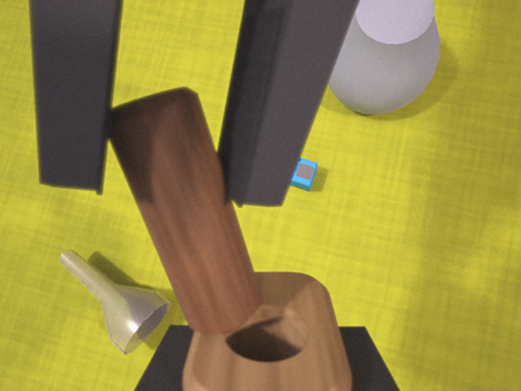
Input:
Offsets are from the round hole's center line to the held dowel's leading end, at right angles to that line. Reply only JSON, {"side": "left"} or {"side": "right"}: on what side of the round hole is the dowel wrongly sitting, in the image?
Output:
{"side": "left"}
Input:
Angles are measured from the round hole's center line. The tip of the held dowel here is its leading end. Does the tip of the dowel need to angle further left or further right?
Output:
Further left
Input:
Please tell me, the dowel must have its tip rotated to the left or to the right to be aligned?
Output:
To the left.
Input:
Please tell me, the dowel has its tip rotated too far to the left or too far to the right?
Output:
Too far to the right.
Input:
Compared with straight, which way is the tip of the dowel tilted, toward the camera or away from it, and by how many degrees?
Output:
Away from the camera, 4°
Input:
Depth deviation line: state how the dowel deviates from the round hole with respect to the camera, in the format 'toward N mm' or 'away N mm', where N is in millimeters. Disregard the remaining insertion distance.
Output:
away 3.7 mm
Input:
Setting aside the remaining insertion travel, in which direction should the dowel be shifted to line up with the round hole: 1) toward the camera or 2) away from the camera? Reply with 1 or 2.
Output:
1
